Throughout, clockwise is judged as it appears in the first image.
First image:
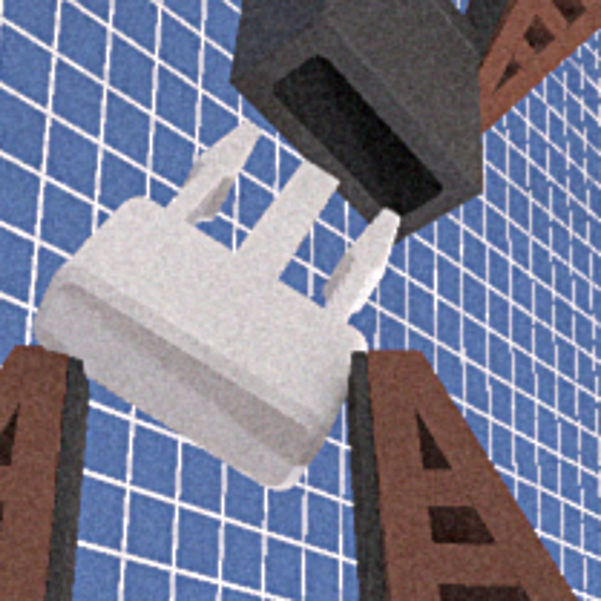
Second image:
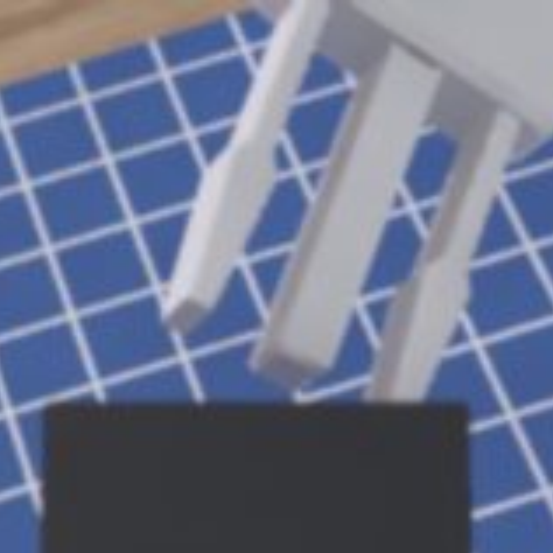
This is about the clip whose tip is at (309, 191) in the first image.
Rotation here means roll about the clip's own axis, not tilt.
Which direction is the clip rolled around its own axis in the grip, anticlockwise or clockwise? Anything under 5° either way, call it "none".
clockwise
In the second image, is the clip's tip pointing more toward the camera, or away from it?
toward
